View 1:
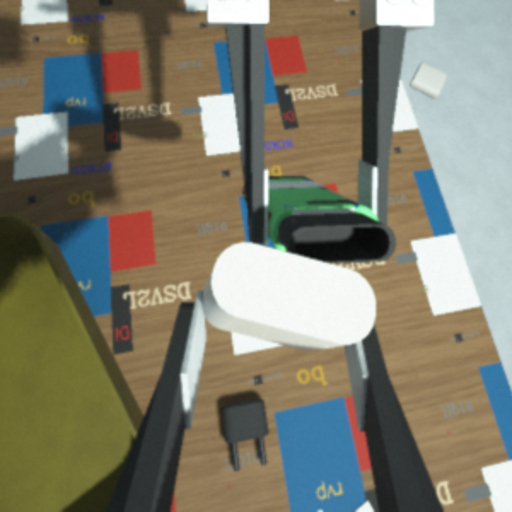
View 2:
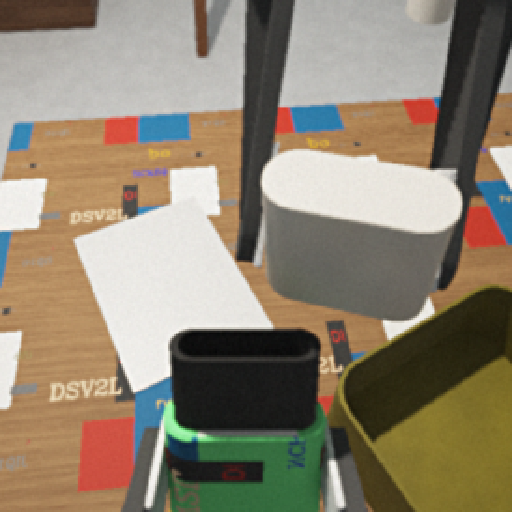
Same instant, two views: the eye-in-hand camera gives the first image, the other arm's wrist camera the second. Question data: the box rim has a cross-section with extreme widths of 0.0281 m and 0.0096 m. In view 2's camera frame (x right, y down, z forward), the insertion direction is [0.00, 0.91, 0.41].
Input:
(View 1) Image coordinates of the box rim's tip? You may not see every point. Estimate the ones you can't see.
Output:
(343, 244)
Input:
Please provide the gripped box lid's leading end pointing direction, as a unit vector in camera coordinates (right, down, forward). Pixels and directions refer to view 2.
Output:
[0.06, 0.64, 0.76]
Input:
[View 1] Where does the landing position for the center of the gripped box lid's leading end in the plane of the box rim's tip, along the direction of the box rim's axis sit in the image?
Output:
(264, 302)
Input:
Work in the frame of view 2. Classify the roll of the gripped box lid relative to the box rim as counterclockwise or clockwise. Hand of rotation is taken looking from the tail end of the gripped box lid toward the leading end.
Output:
clockwise
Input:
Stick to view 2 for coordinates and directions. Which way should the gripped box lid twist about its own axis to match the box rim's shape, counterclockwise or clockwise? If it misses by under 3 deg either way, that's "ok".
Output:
counterclockwise
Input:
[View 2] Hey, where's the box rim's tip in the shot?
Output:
(244, 343)
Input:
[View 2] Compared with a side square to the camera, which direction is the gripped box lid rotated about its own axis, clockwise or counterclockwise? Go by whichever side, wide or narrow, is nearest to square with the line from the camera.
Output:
clockwise
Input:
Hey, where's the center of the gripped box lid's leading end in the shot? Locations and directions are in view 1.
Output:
(267, 309)
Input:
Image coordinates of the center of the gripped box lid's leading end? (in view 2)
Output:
(344, 282)
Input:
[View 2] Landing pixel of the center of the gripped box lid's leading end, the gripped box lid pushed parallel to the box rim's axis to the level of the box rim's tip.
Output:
(342, 303)
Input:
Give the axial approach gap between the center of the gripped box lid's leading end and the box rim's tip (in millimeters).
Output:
4.9
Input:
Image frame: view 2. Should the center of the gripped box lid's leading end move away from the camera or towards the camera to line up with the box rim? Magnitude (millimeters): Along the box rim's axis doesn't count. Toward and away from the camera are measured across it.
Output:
15.5 mm towards
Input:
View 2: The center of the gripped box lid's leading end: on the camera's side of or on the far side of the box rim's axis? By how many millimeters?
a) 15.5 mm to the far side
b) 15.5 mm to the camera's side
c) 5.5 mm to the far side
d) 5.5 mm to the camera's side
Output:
a
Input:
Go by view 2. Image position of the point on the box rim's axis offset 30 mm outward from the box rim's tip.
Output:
(244, 192)
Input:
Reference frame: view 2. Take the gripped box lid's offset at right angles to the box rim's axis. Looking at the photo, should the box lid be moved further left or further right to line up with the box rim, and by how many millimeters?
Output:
Further left, 18.7 mm
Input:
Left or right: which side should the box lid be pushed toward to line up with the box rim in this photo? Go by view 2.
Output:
left
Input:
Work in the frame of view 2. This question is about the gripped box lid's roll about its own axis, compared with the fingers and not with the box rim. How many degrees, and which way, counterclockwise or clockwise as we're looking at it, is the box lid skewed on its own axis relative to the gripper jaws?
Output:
12 degrees clockwise
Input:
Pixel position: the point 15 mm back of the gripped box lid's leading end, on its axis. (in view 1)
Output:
(280, 301)
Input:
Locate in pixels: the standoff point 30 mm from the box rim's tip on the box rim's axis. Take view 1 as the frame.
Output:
(388, 281)
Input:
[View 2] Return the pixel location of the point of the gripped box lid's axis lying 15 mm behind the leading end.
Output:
(351, 237)
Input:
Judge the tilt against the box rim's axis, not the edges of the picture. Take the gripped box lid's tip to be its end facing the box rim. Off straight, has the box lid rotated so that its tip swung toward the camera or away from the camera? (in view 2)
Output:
Away from the camera
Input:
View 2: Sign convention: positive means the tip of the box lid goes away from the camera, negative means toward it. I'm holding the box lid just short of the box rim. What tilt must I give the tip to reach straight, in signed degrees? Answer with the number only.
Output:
-26
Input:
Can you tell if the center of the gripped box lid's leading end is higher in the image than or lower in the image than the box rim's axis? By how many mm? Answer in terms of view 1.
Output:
13.5 mm lower
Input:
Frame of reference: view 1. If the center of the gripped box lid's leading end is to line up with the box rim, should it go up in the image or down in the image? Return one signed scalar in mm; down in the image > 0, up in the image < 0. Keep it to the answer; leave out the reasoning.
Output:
-13.5
